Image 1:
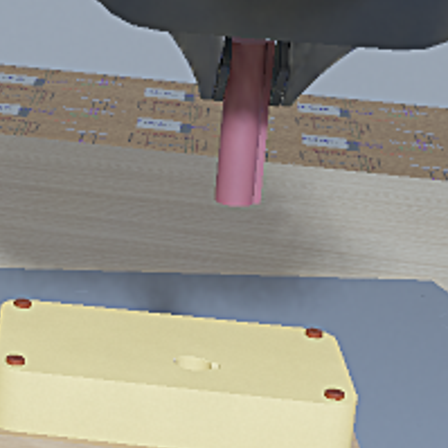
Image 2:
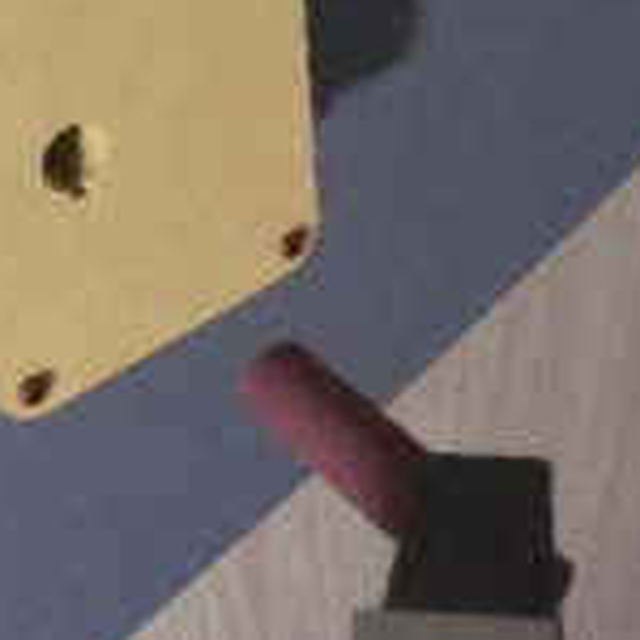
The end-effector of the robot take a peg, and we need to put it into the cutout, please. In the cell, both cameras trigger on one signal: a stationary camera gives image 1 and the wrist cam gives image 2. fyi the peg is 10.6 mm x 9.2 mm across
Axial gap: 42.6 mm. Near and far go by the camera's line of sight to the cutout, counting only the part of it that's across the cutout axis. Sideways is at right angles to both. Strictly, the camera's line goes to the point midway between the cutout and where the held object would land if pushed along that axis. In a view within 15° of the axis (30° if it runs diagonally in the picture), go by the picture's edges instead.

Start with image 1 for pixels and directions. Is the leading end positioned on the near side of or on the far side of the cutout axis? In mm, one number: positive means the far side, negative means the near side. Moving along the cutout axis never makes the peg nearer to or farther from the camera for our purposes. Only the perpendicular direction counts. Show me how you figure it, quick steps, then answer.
Image 1: leading end at (233, 200), cutout at (193, 363)
Image 2: leading end at (274, 377), cutout at (74, 158)
Let g be the gap along the axis, d the offset away from image 1's camera, and s the offset to the right in image 1
s ≈ 5.4 mm
In image 1 it looks 39.7 mm out along the axis: 0.95 g + 0.32 d = 39.7
In image 2 it looks 4.8 mm across the axis (down is positive): -0.8 d + 0.6 s = 4.8
Solving: g = 42.4 mm, d = -1.9 mm
=> -1.9
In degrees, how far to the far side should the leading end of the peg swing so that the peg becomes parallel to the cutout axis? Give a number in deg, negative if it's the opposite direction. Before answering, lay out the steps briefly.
If it were straight, the peg would be seen about 76° from end-on
It's seen about 74° from end-on
Its back end leans 76 - 74 = 2° to the near side, so its leading end points to the far side
=> -2
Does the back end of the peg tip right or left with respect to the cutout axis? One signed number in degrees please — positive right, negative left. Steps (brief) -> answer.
Leading end at (233, 200)
30 mm back along its center line: (244, 79)
If it were straight, that would be at (247, 78)
The difference has a component of 2.2 px left
At about 4.34 px/mm, that's 2.2 / 4.34 = 0.5 mm
Its back end leans asin(0.5 / 30) = 1° that way, so its leading end points right
=> -1
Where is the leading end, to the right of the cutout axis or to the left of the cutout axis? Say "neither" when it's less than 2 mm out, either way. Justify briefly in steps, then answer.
Leading end at (233, 200), cutout at (193, 363)
Gap along the axis ≈ 42.6 mm
Pushed straight in, it lands at (215, 369)
Its miss has a component of 22.6 px right
Scale that way ≈ 4.19 px/mm
Offset = 22.6 / 4.19 = 5.4 mm
=> right
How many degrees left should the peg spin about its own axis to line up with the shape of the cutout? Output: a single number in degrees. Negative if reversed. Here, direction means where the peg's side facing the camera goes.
0
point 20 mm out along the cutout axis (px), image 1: (201, 285)
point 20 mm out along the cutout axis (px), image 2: (164, 232)
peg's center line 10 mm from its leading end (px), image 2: (333, 428)
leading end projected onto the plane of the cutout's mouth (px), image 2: (65, 198)
